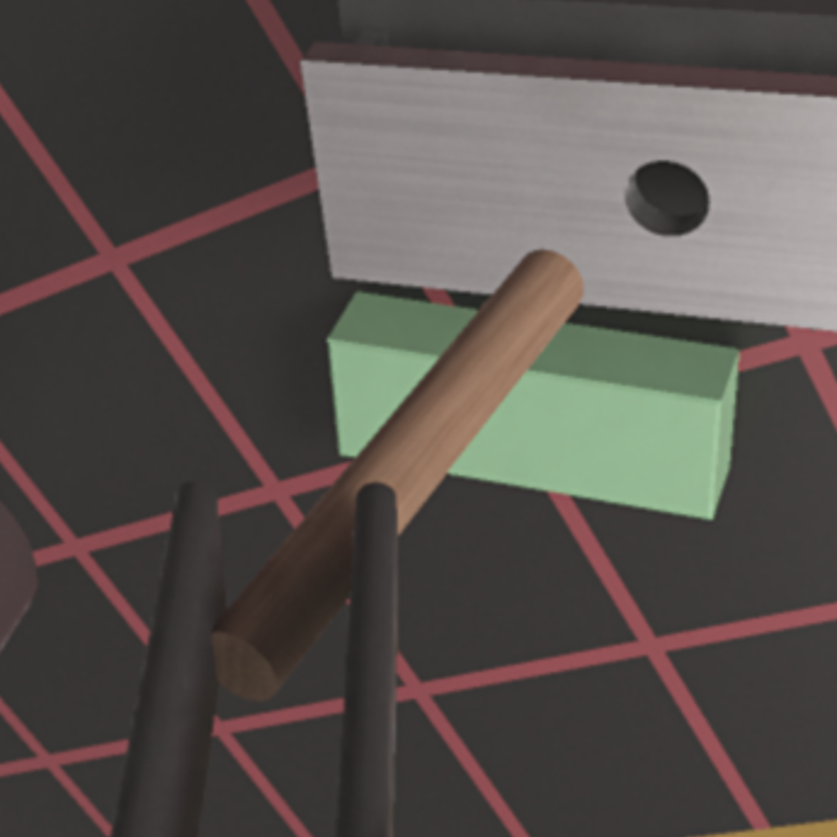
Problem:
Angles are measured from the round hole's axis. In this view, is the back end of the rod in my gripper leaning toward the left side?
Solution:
Yes
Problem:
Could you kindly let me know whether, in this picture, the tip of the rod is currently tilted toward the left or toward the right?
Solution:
The tip is tilted toward the right.
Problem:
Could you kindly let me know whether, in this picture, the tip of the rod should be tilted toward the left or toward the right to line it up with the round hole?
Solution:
The tip should be tilted toward the left.
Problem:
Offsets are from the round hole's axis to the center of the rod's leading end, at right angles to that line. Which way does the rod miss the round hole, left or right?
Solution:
left
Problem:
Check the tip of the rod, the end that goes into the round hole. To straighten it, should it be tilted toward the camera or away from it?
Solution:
Away from it
